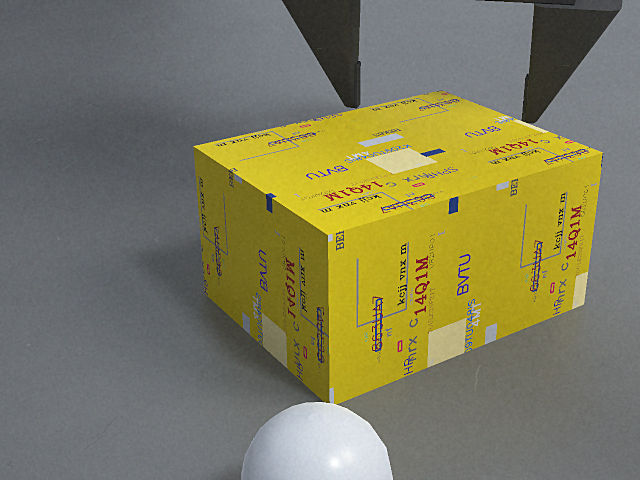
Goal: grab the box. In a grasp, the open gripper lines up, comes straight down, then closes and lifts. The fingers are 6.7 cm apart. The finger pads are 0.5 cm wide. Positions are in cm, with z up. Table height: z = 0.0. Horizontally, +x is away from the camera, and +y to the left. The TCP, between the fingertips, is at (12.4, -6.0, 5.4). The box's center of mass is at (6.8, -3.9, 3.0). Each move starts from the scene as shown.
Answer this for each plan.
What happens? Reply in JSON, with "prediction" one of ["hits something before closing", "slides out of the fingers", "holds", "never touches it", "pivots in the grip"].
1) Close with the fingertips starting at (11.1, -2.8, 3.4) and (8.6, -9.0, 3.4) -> {"prediction": "hits something before closing"}
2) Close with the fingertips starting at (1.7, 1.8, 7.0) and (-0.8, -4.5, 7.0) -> {"prediction": "never touches it"}
